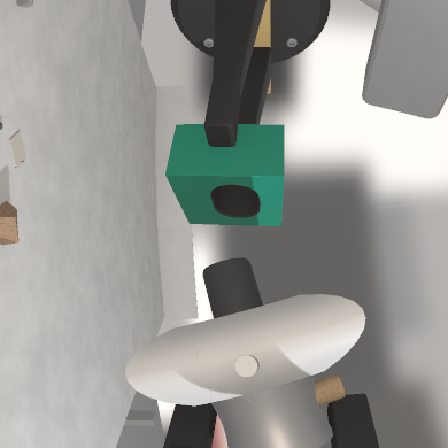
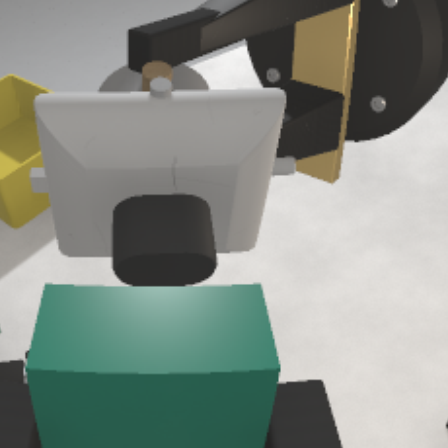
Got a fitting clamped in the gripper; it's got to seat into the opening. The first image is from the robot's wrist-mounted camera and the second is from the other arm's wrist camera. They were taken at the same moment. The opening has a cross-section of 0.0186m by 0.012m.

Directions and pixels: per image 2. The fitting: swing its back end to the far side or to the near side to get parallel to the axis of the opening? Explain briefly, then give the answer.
Tip at (165, 270)
30 mm back along its center line: (157, 149)
If it were straight, that would be at (163, 183)
The difference has a component of 37.5 px to the near side
At about 4.05 px/mm, that's 37.5 / 4.05 = 9.3 mm
Its back end leans asin(9.3 / 30) = 18° that way, so its tip points to the far side
So: far side
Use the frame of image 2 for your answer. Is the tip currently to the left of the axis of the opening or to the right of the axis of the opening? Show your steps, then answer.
Tip at (165, 270), opening at (158, 347)
Gap along the axis ≈ 19.4 mm
Pushed straight in, it lands at (167, 350)
Its miss has a component of 9.2 px right
Scale that way ≈ 6.85 px/mm
Offset = 9.2 / 6.85 = 1.3 mm
So: right
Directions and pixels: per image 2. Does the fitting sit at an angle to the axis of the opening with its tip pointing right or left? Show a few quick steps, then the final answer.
Tip at (165, 270)
30 mm back along its center line: (157, 149)
If it were straight, that would be at (163, 183)
The difference has a component of 5.0 px left
At about 4.72 px/mm, that's 5.0 / 4.72 = 1.1 mm
Its back end leans asin(1.1 / 30) = 2° that way, so its tip points right
So: right
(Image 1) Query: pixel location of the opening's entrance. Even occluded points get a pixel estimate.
(235, 202)
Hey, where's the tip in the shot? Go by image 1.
(227, 269)
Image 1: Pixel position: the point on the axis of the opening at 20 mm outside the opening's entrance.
(230, 274)
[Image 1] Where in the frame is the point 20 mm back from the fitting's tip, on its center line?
(249, 348)
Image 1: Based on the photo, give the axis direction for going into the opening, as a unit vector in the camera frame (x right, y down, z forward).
[0.02, -0.85, 0.53]
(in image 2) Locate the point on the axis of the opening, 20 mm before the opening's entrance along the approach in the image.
(157, 265)
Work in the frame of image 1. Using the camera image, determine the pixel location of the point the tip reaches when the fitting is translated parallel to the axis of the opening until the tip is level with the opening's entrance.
(232, 200)
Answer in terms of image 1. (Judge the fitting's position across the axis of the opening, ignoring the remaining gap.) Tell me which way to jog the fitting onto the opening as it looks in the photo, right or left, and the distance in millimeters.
Right, 0.9 millimeters
